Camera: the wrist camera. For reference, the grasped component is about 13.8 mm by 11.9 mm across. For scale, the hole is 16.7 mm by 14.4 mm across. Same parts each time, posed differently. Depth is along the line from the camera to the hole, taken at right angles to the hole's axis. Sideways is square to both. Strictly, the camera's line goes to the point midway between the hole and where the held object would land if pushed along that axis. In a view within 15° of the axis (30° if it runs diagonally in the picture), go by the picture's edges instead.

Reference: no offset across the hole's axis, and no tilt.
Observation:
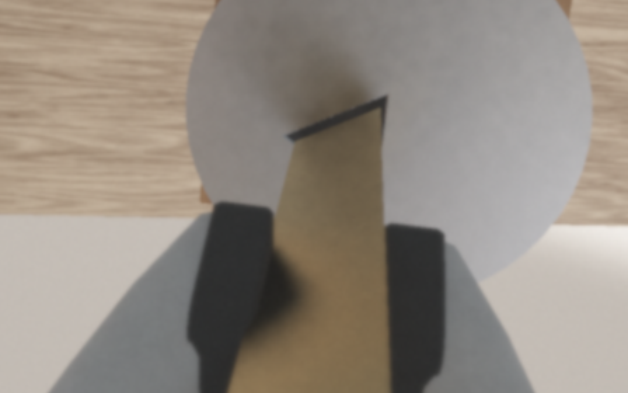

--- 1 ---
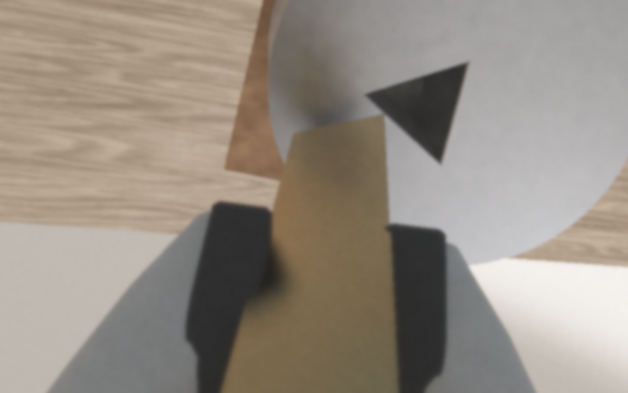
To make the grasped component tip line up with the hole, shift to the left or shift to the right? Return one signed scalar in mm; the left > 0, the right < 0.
-13.4
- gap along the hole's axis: 4.0 mm

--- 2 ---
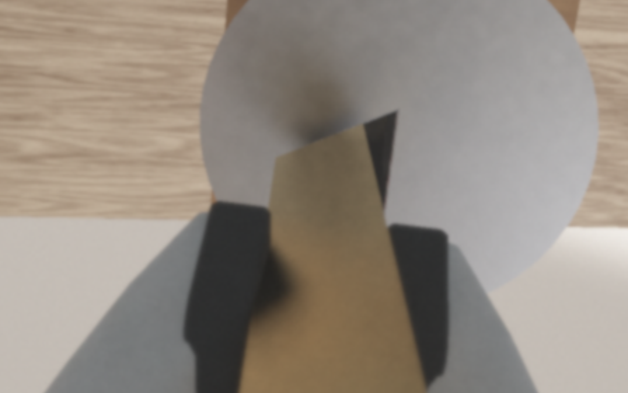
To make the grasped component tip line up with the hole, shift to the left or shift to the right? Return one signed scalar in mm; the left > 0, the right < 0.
-4.4
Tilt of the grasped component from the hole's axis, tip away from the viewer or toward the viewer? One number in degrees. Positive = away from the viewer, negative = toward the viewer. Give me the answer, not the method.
5.3
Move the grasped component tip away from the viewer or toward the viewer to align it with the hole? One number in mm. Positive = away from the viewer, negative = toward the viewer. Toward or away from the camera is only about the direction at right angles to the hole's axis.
0.2
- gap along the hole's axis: 3.3 mm

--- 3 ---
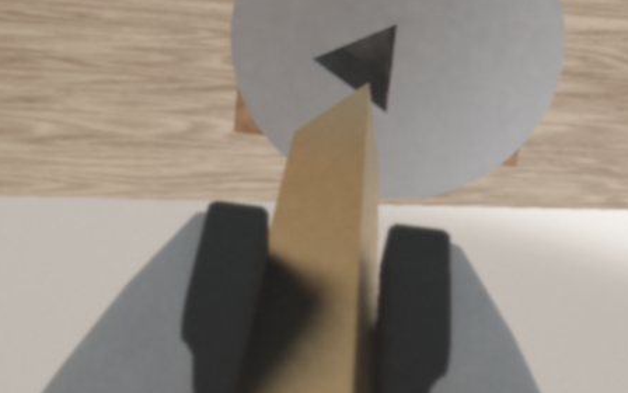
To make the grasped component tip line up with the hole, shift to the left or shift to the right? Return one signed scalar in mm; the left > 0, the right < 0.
-2.2
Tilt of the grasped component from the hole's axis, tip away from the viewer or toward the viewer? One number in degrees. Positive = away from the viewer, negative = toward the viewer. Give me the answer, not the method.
-6.3
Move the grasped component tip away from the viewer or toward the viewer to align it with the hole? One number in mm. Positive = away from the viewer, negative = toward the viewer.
-1.6
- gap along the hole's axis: 25.4 mm

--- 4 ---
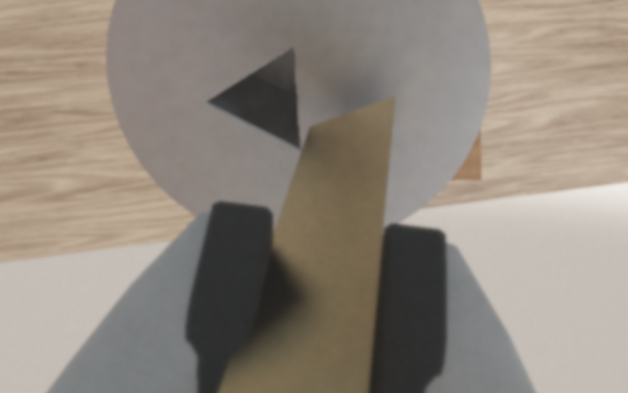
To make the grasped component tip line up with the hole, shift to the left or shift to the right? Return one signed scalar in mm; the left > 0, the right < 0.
15.5
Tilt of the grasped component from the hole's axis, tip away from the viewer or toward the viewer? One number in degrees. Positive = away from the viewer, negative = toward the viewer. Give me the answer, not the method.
-5.1
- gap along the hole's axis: 6.6 mm

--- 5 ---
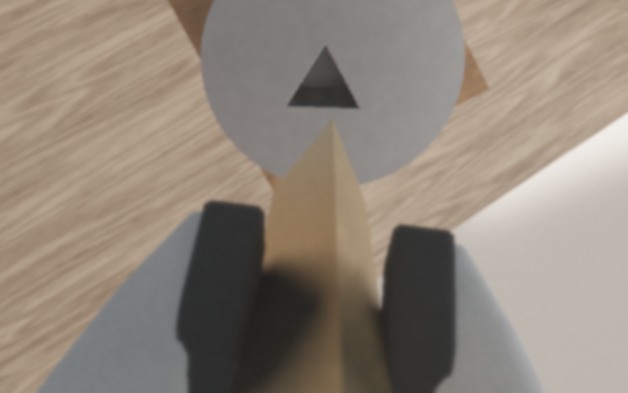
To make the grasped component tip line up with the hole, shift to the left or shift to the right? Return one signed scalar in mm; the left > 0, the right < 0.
-2.1
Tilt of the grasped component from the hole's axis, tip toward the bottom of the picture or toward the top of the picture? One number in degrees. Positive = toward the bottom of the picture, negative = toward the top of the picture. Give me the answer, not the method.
0.8
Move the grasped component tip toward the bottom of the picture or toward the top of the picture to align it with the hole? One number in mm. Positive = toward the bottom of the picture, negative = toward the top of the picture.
0.4
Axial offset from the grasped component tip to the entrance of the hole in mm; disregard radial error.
Can't tell exactly when looking along the axis: probably 46 to 64 mm. A side view would settle it.

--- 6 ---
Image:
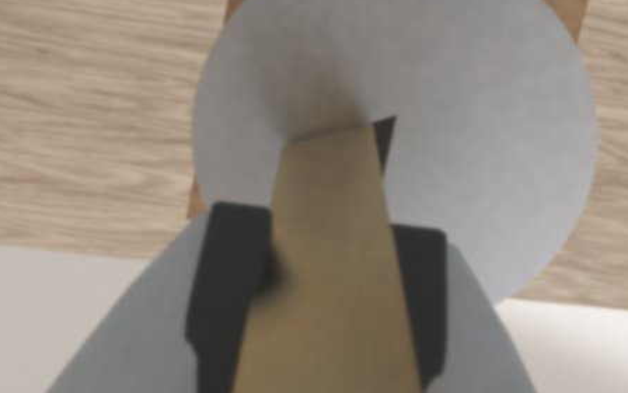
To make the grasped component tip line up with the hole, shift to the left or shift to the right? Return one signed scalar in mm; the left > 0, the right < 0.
-2.8
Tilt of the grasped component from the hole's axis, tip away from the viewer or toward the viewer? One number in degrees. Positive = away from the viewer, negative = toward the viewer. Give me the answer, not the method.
-1.2
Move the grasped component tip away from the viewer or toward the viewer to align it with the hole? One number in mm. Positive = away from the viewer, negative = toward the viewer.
0.5
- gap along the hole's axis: 0.4 mm

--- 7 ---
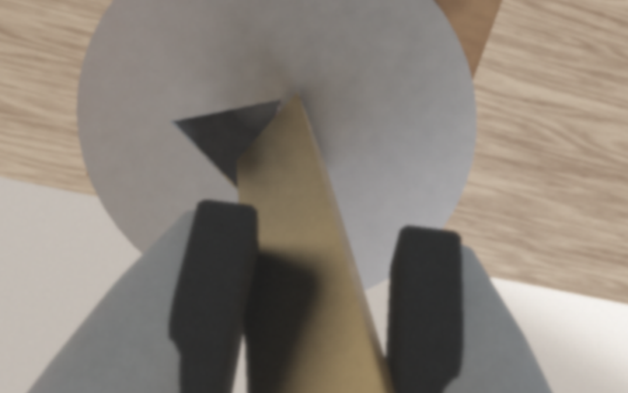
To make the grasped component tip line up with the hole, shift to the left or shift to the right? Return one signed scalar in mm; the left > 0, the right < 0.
7.4
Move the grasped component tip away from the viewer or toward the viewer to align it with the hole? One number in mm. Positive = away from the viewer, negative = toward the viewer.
3.8
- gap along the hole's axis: 1.5 mm
